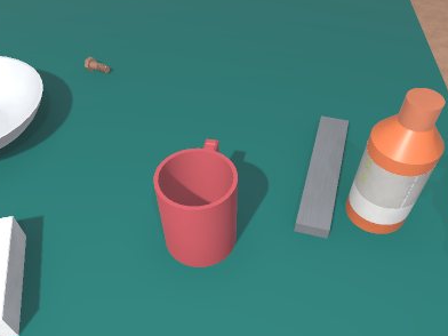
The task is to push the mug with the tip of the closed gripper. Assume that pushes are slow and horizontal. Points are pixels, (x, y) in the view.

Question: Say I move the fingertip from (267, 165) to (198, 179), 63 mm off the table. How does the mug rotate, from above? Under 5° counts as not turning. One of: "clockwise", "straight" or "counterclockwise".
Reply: counterclockwise
